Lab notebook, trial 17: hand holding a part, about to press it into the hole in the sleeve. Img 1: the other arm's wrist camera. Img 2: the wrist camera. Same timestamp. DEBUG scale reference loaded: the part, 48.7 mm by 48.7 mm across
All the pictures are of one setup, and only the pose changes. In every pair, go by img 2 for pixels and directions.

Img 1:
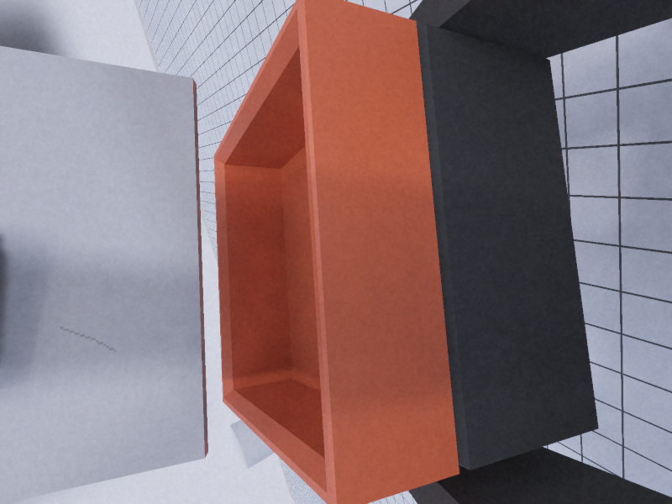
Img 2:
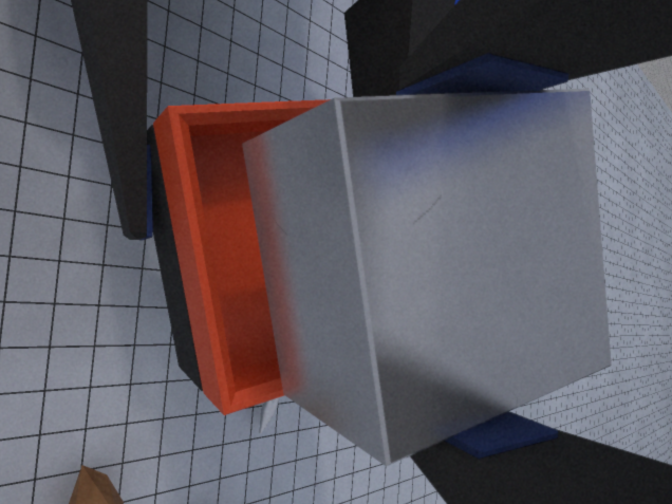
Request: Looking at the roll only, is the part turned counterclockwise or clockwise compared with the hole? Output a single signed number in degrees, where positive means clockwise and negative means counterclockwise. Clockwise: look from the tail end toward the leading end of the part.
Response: 0

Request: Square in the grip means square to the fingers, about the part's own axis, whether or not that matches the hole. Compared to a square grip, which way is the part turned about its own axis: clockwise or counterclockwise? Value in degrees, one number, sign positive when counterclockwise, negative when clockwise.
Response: 10

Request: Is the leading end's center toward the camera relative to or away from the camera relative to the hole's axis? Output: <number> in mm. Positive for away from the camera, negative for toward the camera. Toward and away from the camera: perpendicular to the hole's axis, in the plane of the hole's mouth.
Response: 2.2

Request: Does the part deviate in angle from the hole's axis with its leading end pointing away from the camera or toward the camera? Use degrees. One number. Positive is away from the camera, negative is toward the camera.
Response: 0

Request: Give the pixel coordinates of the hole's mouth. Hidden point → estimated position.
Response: [336, 240]

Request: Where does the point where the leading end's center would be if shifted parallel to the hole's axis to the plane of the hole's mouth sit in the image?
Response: [344, 249]

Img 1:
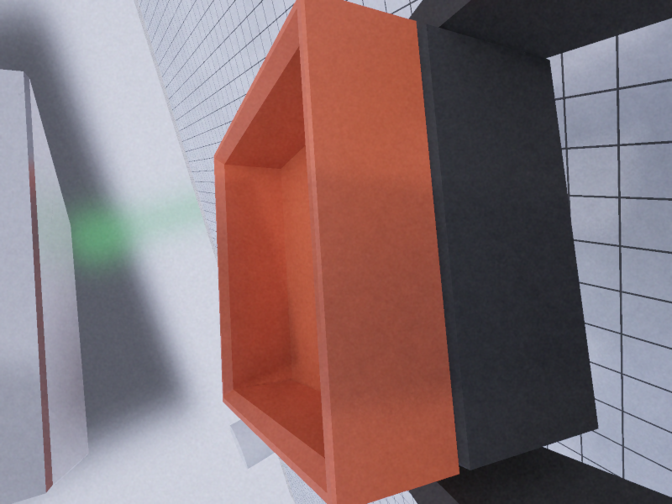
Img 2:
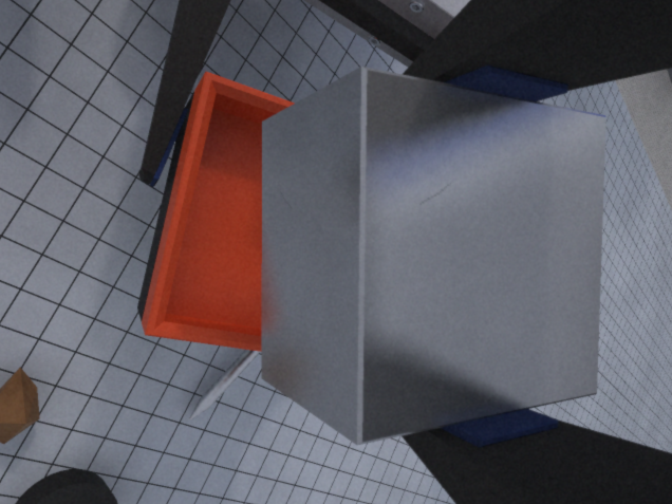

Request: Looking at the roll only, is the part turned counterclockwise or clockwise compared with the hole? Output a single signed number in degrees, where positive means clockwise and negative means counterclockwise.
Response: -12

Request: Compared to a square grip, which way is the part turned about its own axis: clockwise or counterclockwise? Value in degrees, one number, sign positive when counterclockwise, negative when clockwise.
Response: 0

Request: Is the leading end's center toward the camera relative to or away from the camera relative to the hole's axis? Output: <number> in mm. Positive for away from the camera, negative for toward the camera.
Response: 5.5

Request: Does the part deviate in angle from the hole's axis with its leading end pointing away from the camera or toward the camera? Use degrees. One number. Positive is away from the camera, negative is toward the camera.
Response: -5

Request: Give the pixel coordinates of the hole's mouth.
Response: [301, 233]

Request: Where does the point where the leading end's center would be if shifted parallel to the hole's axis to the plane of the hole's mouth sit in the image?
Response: [321, 246]
